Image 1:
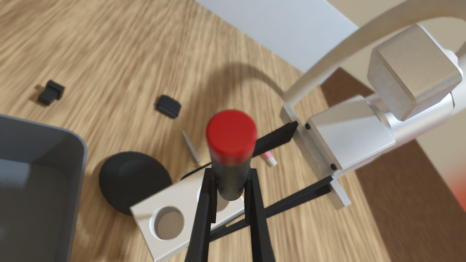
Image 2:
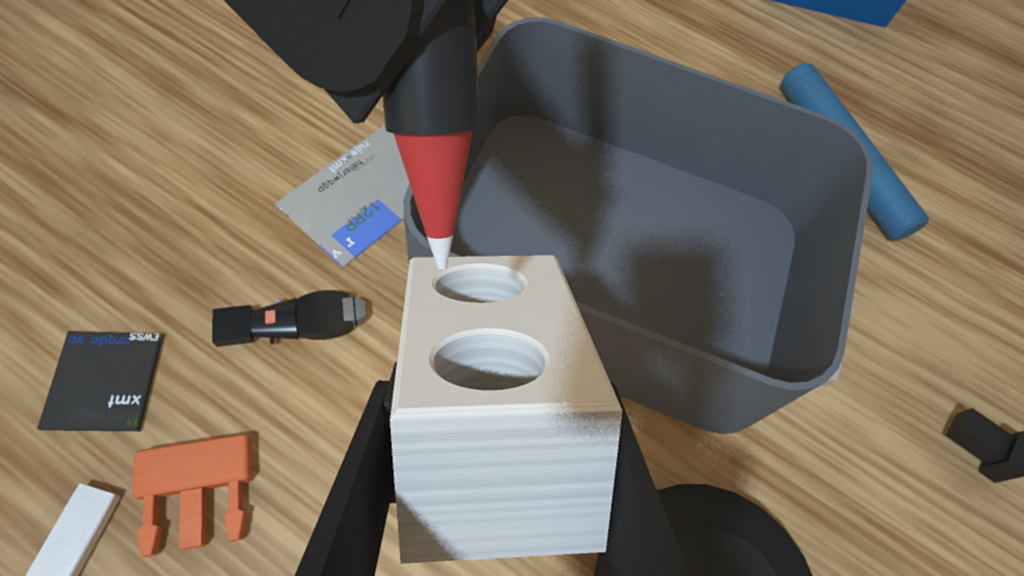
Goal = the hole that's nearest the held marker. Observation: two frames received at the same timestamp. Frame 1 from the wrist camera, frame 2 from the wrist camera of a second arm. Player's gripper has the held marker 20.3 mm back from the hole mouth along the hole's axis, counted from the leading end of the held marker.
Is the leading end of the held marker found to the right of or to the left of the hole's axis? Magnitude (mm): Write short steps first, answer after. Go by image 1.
Leading end at [230, 194], hole at [213, 196]
Gap along the axis ≈ 20.3 mm
Pushed straight in, it lands at [229, 201]
Its miss has a component of 16.1 px to the right
Scale that way ≈ 1.57 px/mm
Offset = 16.1 / 1.57 = 10.3 mm
=> 10.3 mm right
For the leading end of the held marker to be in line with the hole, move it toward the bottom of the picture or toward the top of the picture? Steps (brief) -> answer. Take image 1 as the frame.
Leading end at [230, 194], hole at [213, 196]
Gap along the axis ≈ 20.3 mm
Pushed straight in, it lands at [229, 201]
Its miss has a component of 4.9 px toward the bottom of the picture
Scale that way ≈ 1.57 px/mm
Offset = 4.9 / 1.57 = 3.1 mm
=> up
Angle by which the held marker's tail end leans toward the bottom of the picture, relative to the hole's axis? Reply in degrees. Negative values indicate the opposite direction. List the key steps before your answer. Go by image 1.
Leading end at [230, 194]
50 mm back along its center line: [230, 175]
If it were straight, that would be at [234, 167]
The difference has a component of 7.1 px toward the bottom of the picture
At about 2.34 px/mm, that's 7.1 / 2.34 = 3.0 mm
Its tail end leans asin(3.0 / 50) = 3° that way, so its leading end points toward the top of the picture
=> 3
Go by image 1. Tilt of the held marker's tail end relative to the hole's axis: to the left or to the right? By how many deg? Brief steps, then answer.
Leading end at [230, 194]
50 mm back along its center line: [230, 175]
If it were straight, that would be at [234, 167]
The difference has a component of 3.2 px to the left
At about 2.43 px/mm, that's 3.2 / 2.43 = 1.3 mm
Its tail end leans asin(1.3 / 50) = 1° that way, so its leading end points to the right
=> 1° left
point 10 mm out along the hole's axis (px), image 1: [213, 192]
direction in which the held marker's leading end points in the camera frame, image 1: [0.00, 0.35, 0.94]
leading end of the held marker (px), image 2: [442, 267]
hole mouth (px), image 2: [489, 356]
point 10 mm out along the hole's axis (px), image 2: [489, 306]
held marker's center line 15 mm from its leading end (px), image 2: [435, 169]
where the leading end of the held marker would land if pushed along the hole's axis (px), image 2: [445, 380]
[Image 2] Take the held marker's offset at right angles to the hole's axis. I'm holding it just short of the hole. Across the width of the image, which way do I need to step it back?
To the right.
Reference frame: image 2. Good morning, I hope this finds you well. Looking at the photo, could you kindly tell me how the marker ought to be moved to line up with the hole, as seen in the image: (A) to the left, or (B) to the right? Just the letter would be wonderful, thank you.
B
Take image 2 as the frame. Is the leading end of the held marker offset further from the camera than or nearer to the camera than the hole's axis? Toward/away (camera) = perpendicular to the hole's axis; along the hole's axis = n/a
nearer
